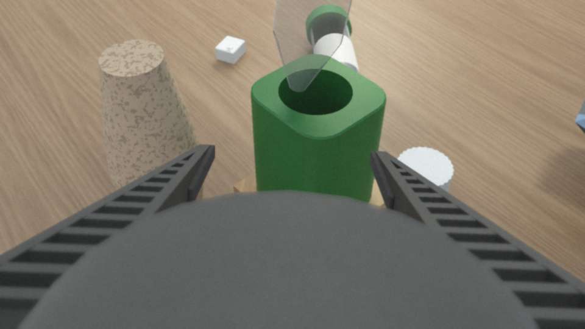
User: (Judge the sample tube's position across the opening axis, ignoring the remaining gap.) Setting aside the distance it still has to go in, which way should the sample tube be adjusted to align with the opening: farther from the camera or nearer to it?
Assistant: Farther
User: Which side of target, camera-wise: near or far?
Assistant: Near.
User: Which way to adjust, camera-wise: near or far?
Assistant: Far.
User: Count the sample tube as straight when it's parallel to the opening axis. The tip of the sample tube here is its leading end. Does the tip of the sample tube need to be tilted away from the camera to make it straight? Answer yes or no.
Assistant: yes
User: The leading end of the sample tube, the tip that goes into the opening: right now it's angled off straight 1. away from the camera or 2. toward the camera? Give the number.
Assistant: 2
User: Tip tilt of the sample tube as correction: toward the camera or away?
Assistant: As correction, the tip should be tilted 4.6° away from the camera.
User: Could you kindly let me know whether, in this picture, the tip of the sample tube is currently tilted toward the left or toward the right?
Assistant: The tip is tilted toward the left.
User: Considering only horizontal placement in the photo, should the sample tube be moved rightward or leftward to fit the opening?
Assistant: It should be moved rightward.
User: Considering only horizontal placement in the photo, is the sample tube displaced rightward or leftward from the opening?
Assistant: It's displaced leftward.
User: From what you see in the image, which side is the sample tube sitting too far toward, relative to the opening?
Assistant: The left
